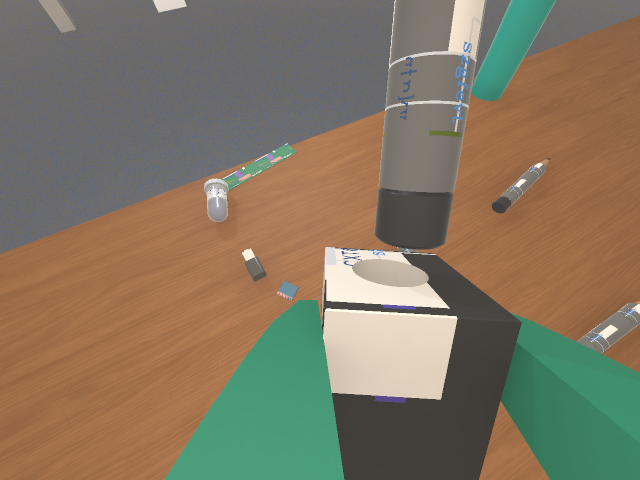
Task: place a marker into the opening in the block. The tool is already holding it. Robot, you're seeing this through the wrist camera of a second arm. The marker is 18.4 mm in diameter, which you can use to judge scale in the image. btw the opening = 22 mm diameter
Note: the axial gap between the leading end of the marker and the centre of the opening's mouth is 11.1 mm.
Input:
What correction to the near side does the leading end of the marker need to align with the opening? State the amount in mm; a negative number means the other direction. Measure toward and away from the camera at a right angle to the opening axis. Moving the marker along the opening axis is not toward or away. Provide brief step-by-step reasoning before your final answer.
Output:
Leading end at [408, 239], opening at [389, 271]
Gap along the axis ≈ 11.1 mm
Pushed straight in, it lands at [403, 277]
Its miss has a component of 4.3 px to the near side
Scale that way ≈ 1.21 px/mm
Offset = 4.3 / 1.21 = 3.6 mm
=> -3.6
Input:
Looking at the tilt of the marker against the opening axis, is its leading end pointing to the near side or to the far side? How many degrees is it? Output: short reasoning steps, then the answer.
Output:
If it were straight, the marker would be seen about 77° from end-on
It's seen about 74° from end-on
Its back end leans 77 - 74 = 3° to the near side, so its leading end points to the far side
=> 3° to the far side
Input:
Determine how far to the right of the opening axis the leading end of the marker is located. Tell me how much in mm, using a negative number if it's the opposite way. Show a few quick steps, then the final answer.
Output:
Leading end at [408, 239], opening at [389, 271]
Gap along the axis ≈ 11.1 mm
Pushed straight in, it lands at [403, 277]
Its miss has a component of 14.6 px right
Scale that way ≈ 3.61 px/mm
Offset = 14.6 / 3.61 = 4.0 mm
=> 4.0
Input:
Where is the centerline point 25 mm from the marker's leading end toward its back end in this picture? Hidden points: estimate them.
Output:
[420, 141]
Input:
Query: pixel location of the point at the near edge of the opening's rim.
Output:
[386, 285]
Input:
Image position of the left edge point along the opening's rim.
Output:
[352, 265]
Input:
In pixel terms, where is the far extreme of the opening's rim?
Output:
[391, 260]
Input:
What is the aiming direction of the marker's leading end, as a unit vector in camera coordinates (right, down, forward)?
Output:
[-0.03, 0.96, 0.29]
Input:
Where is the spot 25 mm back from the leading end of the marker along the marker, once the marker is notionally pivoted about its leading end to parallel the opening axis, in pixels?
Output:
[422, 142]
